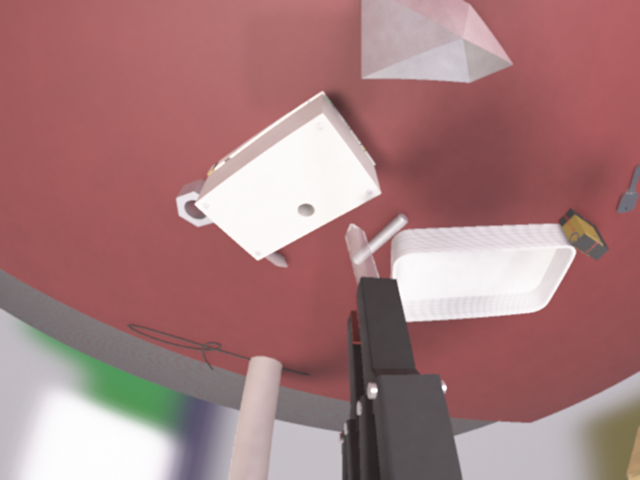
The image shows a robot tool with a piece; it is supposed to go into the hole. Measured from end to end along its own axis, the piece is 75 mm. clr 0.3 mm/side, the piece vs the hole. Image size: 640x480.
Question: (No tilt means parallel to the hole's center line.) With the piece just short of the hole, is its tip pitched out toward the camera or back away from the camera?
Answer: Back away from the camera
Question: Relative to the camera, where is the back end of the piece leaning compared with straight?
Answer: Toward the camera
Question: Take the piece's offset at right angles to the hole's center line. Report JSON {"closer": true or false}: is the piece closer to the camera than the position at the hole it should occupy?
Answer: {"closer": true}
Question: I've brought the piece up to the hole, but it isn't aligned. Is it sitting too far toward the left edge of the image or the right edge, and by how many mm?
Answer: The right edge, 27.1 mm
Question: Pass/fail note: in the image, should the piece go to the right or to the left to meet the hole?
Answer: To the left
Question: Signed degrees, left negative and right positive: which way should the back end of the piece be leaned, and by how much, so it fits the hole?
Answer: -6°
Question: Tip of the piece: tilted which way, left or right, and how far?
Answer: 6° to the left
